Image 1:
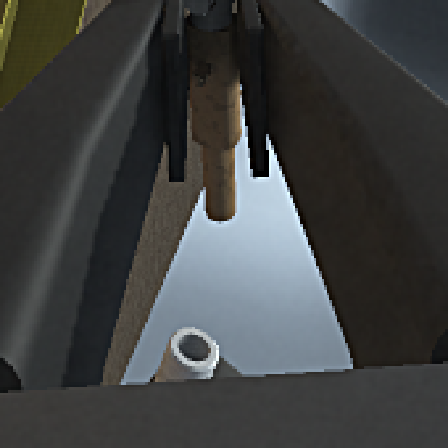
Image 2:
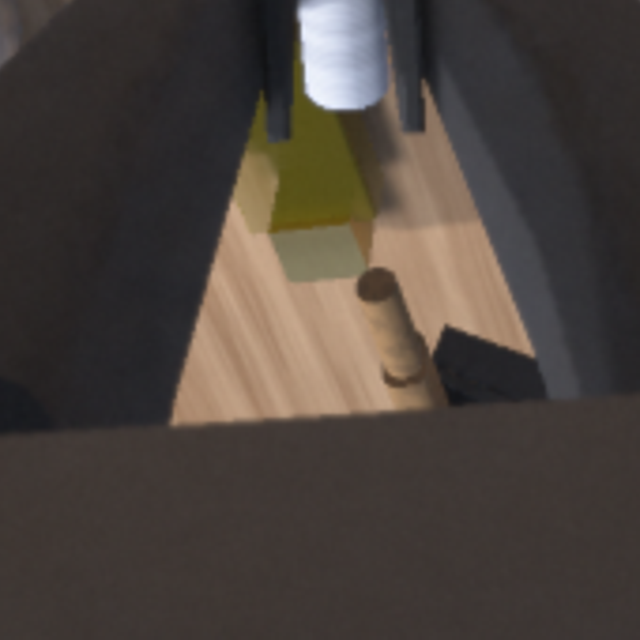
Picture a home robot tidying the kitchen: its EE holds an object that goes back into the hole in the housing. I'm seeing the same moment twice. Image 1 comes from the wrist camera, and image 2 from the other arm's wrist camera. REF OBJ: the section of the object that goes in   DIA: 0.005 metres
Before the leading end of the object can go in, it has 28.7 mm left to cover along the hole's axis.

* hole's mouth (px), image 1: [194, 347]
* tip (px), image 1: [220, 211]
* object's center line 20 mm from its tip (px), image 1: [215, 110]
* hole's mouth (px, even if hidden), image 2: [348, 88]
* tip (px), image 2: [375, 285]
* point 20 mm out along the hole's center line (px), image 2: [361, 243]
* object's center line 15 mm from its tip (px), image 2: [403, 357]
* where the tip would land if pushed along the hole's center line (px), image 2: [358, 68]
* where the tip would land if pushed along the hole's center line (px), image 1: [172, 341]

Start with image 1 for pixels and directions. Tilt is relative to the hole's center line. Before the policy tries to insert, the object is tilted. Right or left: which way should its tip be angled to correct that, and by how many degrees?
Left, 17.0 degrees

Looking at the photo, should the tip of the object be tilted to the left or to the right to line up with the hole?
To the left.

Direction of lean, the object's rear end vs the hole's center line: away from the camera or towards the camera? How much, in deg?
7.2° towards

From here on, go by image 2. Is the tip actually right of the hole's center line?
yes

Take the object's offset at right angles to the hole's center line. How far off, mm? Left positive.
-1.3 mm
